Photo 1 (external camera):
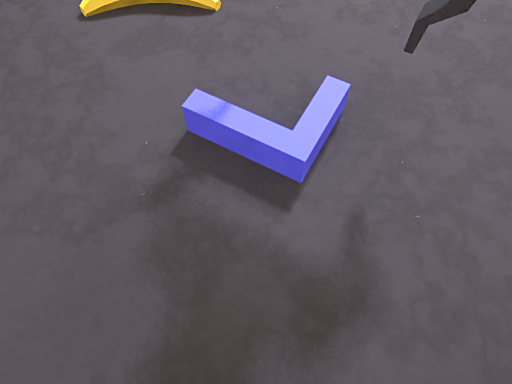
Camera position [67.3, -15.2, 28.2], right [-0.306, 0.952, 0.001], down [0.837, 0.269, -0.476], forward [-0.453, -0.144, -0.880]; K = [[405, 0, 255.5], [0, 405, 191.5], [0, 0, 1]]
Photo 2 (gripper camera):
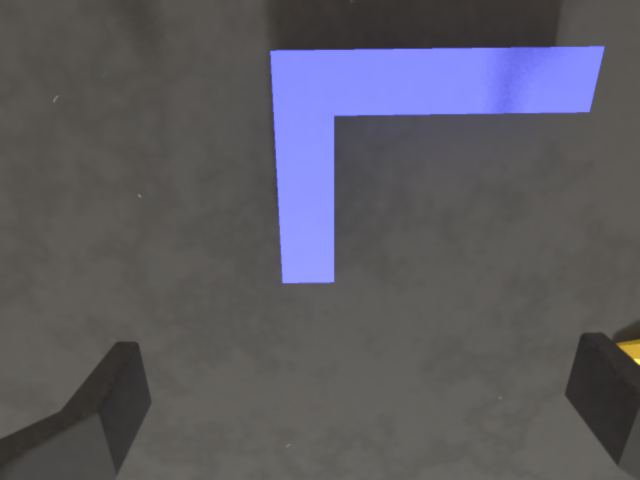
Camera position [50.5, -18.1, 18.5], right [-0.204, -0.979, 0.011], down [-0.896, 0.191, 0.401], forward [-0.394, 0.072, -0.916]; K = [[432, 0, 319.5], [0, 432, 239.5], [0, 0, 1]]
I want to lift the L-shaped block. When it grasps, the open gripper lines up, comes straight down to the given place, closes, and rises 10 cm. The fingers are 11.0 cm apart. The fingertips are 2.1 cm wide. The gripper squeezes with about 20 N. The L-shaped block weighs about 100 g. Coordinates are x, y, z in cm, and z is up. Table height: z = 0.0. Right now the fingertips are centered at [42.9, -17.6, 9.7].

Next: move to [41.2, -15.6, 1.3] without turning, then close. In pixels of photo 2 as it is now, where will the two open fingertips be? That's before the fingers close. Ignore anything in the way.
[182, 285] and [424, 280]

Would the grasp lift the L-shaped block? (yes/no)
no

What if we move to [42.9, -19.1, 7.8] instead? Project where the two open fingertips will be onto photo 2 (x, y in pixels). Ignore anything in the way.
[216, 321] and [588, 314]

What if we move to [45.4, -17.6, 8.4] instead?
[129, 268] and [547, 260]
